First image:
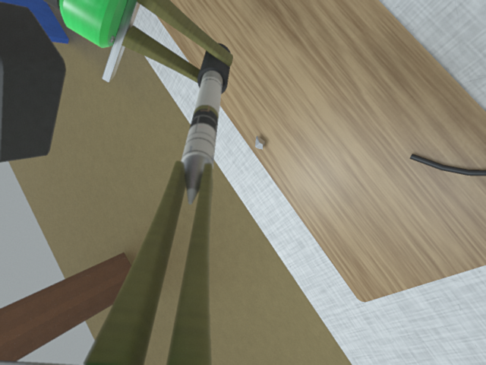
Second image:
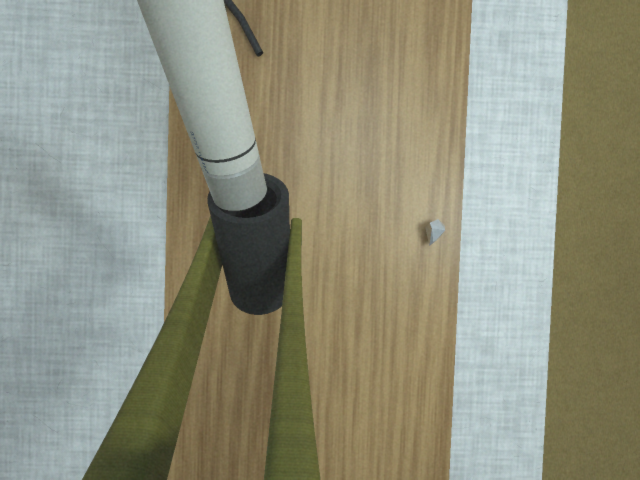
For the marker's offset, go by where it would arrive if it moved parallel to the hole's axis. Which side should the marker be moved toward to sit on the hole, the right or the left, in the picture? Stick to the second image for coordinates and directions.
right
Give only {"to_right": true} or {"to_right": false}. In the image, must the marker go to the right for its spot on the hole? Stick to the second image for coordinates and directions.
{"to_right": true}
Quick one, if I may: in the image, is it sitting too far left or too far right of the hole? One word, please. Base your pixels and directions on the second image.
left
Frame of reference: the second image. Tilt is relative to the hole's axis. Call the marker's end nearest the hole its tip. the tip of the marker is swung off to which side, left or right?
right
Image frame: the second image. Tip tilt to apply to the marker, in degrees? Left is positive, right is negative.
+7°
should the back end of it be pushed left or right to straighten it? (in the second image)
right
